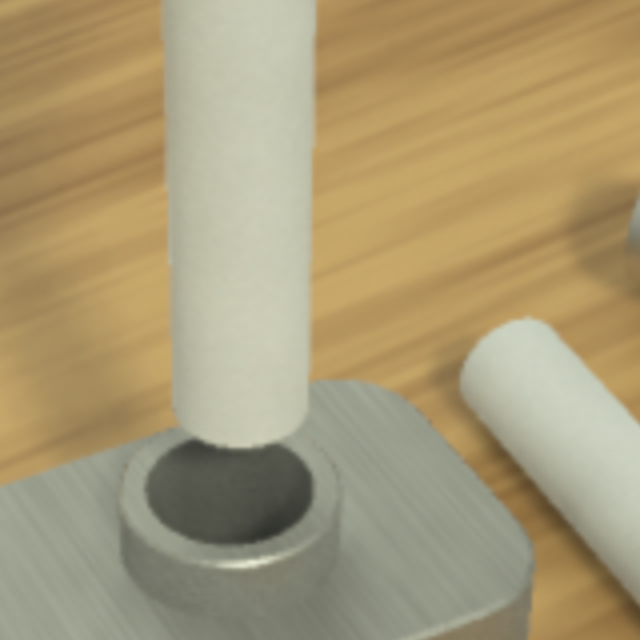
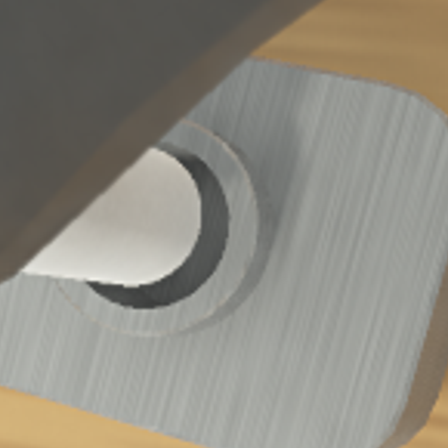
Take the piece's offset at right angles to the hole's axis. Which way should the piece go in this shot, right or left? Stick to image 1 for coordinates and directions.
It should go left.
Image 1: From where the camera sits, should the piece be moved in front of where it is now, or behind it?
in front
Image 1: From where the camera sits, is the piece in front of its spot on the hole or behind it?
behind
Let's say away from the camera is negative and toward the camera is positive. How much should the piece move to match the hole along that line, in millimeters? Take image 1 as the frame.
+1.3 mm
